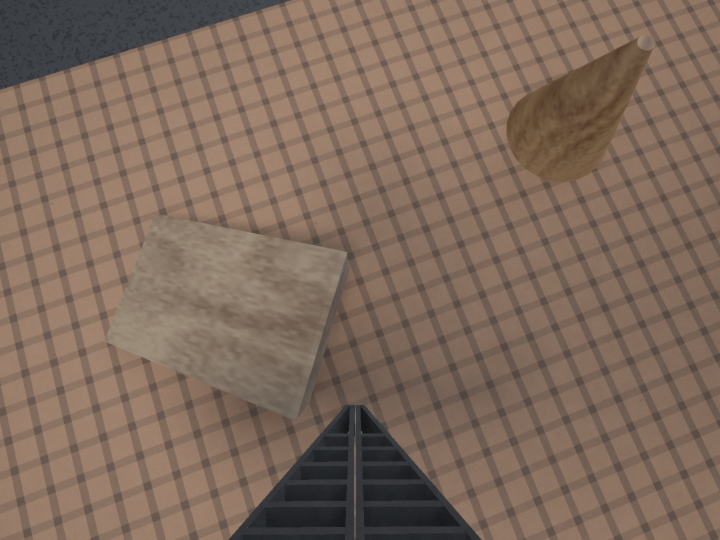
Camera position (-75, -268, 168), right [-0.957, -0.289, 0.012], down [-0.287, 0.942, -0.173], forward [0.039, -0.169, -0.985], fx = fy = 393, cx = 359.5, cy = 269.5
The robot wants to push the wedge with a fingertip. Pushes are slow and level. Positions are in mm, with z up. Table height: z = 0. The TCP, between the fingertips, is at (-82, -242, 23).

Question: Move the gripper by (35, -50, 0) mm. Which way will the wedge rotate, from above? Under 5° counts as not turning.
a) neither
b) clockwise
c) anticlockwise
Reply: c

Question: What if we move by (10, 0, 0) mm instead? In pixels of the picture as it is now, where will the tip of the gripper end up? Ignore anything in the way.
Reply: (329, 408)

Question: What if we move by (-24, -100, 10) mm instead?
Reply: (498, 167)

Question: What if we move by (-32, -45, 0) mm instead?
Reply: (474, 320)

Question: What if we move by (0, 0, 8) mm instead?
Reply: (355, 420)
